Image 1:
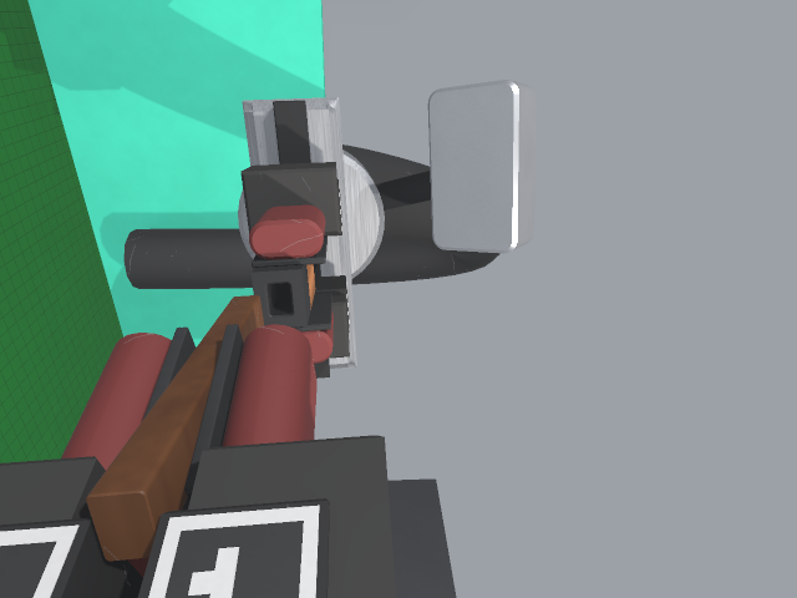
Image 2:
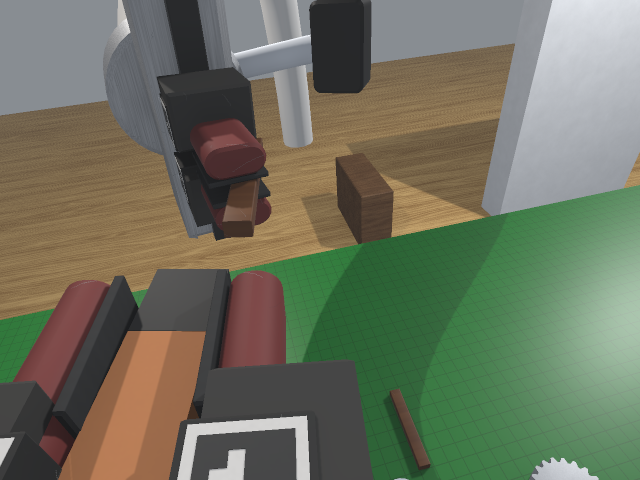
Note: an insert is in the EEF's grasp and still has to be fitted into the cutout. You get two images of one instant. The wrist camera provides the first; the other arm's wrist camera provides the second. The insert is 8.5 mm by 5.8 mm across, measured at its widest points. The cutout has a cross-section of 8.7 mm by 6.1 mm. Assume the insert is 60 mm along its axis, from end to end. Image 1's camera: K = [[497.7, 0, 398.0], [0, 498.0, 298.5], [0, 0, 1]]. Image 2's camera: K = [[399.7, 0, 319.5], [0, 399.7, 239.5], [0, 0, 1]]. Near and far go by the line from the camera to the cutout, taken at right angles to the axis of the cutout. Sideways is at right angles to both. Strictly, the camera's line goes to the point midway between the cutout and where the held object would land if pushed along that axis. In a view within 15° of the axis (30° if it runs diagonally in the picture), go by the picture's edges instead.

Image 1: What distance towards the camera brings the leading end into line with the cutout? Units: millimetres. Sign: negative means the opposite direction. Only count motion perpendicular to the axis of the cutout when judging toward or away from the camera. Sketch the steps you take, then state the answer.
Image 1: leading end at (248, 314), cutout at (279, 299)
Image 2: leading end at (237, 229), cutout at (199, 289)
Let g be the gap along the axis, d the offset away from image 1's camera, and s the offset to the right in image 1
s ≈ -4.6 mm
In image 1 it looks 5.5 mm out along the axis: 0.28 g + 0.96 d + 0.06 s = 5.5
In image 2 it looks 19.3 mm out along the axis: 0.75 g - 0.55 d + 0.35 s = 19.3
Solving: g = 26.6 mm, d = -1.7 mm
So: -1.7
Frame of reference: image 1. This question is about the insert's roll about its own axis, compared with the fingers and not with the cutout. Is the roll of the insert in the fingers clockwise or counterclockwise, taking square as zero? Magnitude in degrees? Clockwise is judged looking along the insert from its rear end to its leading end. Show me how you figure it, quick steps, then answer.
Across its leading end, its midline runs from (235, 315) to (262, 313)
Square in the fingers, that would run from (234, 315) to (262, 313)
So it's rolled about 1° counterclockwise
So: 1° counterclockwise
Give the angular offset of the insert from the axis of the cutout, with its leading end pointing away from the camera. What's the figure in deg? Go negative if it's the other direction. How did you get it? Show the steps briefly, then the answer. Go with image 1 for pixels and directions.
If it were straight, the insert would be seen about 19° from end-on
It's seen about 24° from end-on
Its rear end leans 24 - 19 = 5° farther from the camera, so its leading end points closer to the camera
So: -5
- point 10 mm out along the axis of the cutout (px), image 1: (274, 310)
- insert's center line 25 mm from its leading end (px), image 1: (217, 368)
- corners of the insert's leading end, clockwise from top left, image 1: (231, 296), (259, 294), (265, 331), (238, 333)
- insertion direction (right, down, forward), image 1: [-0.11, -0.25, 0.96]
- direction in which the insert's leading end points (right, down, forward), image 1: [-0.07, -0.33, 0.94]
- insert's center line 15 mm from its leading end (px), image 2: (242, 202)
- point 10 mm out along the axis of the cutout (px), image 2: (209, 260)
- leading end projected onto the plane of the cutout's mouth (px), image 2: (218, 298)
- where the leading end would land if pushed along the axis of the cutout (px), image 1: (266, 286)
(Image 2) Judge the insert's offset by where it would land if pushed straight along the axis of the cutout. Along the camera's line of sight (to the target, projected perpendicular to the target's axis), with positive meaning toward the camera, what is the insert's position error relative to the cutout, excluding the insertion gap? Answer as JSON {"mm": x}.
{"mm": -1.2}
